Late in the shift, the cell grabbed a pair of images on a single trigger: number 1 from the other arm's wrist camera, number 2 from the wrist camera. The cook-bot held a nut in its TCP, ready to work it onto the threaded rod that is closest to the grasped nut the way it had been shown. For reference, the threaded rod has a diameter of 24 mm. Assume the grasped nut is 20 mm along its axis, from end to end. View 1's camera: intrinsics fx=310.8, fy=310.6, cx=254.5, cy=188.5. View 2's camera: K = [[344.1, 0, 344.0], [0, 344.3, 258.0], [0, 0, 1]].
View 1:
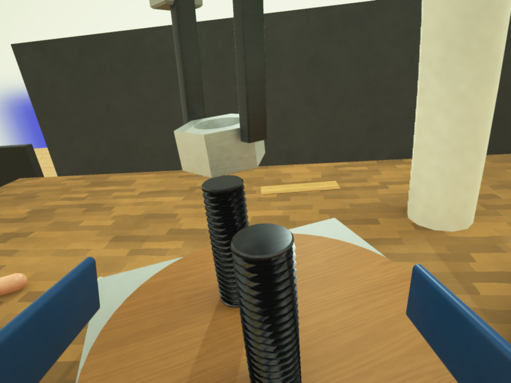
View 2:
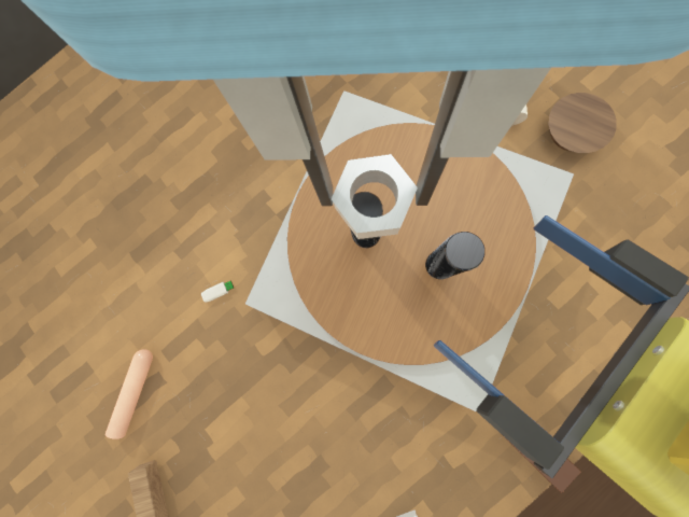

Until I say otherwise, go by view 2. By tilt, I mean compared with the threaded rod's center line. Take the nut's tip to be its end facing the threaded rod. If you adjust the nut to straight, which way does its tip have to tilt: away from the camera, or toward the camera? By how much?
Toward the camera, 2 degrees
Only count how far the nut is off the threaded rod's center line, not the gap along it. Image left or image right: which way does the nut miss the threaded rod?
Image right
